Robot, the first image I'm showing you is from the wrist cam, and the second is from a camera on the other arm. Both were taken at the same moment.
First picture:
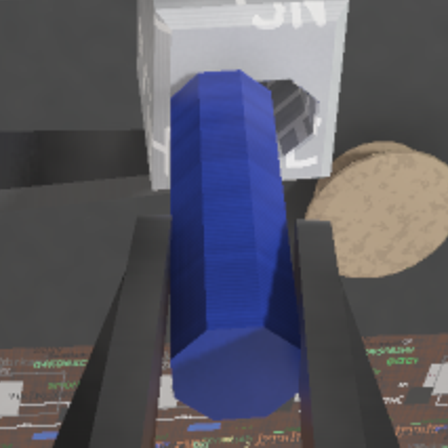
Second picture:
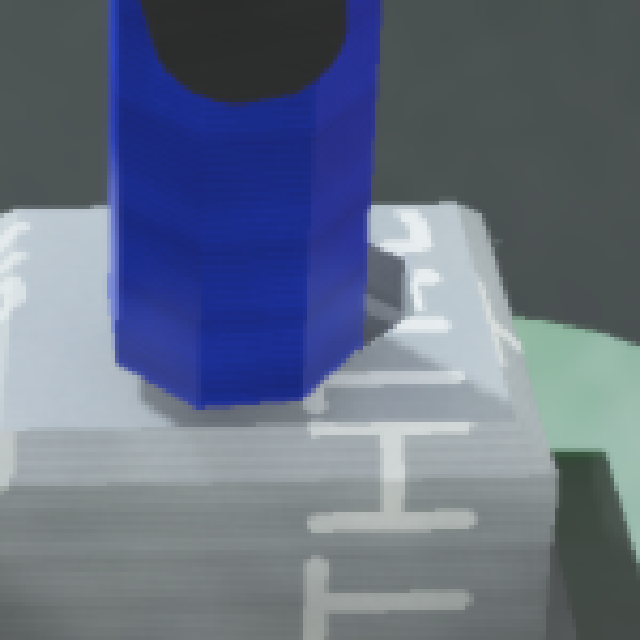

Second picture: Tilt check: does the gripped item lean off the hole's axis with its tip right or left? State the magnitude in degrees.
left, 0.5°

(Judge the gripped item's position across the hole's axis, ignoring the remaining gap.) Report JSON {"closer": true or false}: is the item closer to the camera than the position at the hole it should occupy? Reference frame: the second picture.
{"closer": true}

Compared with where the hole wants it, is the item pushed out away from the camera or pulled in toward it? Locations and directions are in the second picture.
Pulled in

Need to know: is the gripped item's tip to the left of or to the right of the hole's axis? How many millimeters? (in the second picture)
left, 4.0 mm

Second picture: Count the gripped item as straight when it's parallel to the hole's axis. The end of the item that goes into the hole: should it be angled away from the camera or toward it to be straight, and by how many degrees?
Toward the camera, 6.0°

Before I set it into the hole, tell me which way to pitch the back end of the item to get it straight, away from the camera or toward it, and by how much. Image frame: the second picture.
Away from the camera by 6.0°

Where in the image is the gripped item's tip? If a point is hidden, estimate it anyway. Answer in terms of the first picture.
(221, 111)

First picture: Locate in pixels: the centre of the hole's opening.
(266, 121)

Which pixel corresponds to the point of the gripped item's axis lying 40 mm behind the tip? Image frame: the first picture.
(234, 317)

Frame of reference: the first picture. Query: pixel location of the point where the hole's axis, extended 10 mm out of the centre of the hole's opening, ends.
(278, 164)

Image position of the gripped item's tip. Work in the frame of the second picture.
(233, 321)

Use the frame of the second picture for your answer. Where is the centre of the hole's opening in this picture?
(294, 281)

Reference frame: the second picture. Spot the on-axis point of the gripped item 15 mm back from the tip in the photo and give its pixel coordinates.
(239, 128)

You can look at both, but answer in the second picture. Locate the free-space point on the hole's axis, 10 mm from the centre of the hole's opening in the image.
(297, 151)

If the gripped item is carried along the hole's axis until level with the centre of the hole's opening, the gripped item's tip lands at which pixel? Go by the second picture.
(232, 349)

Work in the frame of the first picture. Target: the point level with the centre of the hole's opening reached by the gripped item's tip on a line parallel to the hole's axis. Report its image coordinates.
(219, 102)

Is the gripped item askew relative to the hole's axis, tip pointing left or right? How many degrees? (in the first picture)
right, 5.8°
